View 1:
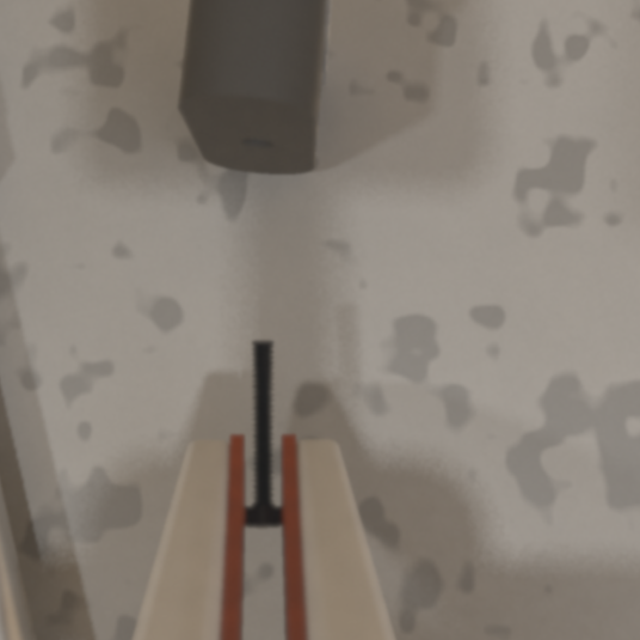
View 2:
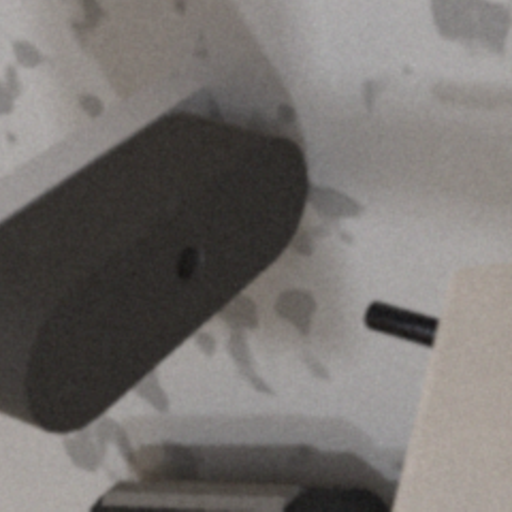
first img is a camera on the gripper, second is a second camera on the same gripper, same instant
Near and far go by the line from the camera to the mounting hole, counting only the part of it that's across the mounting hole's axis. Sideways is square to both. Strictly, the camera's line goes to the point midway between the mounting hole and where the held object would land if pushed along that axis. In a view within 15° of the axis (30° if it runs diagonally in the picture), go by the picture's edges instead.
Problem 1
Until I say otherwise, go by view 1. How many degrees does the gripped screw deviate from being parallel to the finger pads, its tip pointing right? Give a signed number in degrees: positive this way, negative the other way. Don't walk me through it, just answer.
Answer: 0
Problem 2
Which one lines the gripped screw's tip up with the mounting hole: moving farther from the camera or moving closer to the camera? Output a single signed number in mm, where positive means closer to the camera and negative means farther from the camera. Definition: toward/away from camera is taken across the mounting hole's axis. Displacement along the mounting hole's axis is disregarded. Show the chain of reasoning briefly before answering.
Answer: View 1: tip at (262, 341), mounting hole at (257, 143)
View 2: tip at (372, 314), mounting hole at (190, 263)
Let g be the gap along the axis, d the offset away from view 1's camera, and s the offset to the right in view 1
s ≈ 3.3 mm
In view 1 it looks 25.2 mm out along the axis: 0.98 g + 0.21 d = 25.2
In view 2 it looks -0.6 mm across the axis (down is positive): -0.65 d - 0.76 s = -0.6
Solving: g = 26.3 mm, d = -2.9 mm
Answer: -2.9
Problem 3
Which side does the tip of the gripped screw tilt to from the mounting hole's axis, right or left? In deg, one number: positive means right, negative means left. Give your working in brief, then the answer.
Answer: Tip at (262, 341)
20 mm back along its center line: (263, 504)
If it were straight, that would be at (247, 501)
The difference has a component of 15.6 px right
At about 8.03 px/mm, that's 15.6 / 8.03 = 1.9 mm
Its back end leans asin(1.9 / 20) = 5° that way, so its tip points left
Answer: -5
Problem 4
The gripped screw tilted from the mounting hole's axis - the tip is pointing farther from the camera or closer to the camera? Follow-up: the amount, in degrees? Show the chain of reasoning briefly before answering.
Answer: If it were straight, the gripped screw would be seen about 89° from end-on
It's seen about 83° from end-on
Its back end leans 89 - 83 = 6° closer to the camera, so its tip points farther from the camera
Answer: farther, 6°
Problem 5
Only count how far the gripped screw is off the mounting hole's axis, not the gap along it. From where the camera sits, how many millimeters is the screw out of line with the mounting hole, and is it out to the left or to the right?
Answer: 3.3 mm, to the right
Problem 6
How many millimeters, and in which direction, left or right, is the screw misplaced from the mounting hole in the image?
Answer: 3.3 mm, right
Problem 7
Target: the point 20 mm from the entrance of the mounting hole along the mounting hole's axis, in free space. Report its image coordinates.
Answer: (242, 290)
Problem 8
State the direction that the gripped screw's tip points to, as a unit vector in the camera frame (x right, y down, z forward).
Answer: [-0.01, -0.97, 0.25]
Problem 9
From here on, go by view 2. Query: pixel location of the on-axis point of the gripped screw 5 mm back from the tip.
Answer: (411, 326)
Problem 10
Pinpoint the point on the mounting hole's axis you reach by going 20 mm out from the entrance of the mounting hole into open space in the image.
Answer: (338, 310)
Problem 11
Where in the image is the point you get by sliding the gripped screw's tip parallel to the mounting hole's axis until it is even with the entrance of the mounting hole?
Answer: (169, 251)
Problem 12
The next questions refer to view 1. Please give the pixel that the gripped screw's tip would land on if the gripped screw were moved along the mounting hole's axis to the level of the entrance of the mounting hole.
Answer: (281, 141)
